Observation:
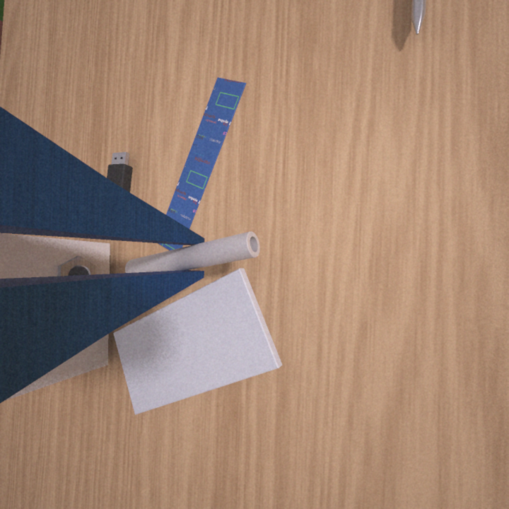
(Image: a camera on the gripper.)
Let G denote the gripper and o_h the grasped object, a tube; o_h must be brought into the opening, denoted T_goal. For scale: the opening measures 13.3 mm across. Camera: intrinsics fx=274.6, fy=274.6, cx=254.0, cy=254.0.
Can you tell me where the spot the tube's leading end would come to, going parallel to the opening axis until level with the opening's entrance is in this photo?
(84, 270)
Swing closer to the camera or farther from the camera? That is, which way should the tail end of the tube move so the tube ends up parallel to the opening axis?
Farther
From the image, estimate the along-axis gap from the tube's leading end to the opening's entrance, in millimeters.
44.6
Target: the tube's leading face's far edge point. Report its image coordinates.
(142, 269)
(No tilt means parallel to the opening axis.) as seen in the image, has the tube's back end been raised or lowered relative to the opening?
it's been raised.
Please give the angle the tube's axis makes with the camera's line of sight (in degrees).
39
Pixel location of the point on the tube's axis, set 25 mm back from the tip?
(165, 262)
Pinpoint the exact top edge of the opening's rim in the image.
(79, 265)
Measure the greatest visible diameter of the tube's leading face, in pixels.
20
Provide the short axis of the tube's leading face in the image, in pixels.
17
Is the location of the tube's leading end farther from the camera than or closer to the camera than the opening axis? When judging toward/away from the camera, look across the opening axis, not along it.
Farther
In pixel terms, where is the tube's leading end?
(134, 269)
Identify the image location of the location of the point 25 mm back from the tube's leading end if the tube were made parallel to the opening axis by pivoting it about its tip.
(167, 268)
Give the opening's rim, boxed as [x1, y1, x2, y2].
[68, 266, 89, 286]
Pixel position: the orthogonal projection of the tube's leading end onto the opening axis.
(129, 276)
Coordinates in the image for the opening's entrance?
(79, 276)
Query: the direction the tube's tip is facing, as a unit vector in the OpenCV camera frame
[-0.87, 0.17, 0.46]
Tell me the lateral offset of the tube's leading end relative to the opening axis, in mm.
4.7
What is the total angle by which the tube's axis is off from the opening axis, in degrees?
8
